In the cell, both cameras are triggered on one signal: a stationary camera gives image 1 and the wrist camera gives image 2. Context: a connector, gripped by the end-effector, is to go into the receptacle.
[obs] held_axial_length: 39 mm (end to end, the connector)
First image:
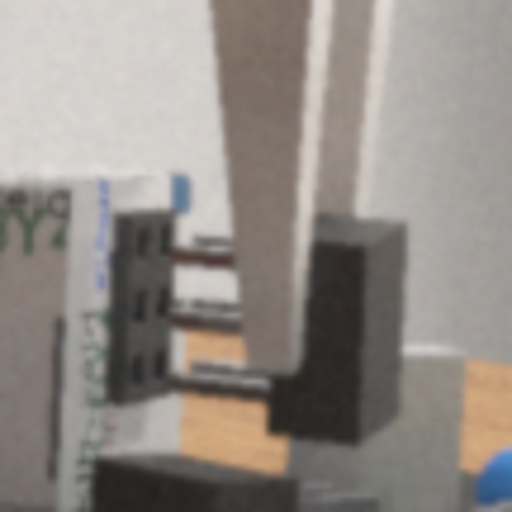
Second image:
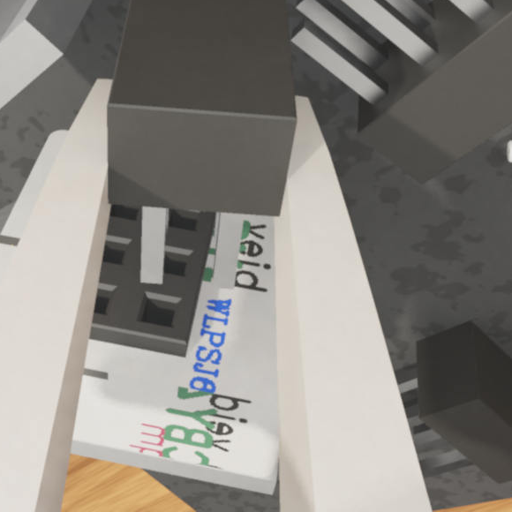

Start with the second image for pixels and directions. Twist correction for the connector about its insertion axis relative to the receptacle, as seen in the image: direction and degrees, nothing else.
clockwise 7°

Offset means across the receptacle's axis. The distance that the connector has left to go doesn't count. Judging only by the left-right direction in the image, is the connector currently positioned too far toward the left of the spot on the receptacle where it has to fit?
No

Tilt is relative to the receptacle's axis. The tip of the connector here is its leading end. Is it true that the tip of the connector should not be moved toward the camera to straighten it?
Yes

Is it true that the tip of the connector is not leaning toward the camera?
No

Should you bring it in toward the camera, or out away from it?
Out away from it
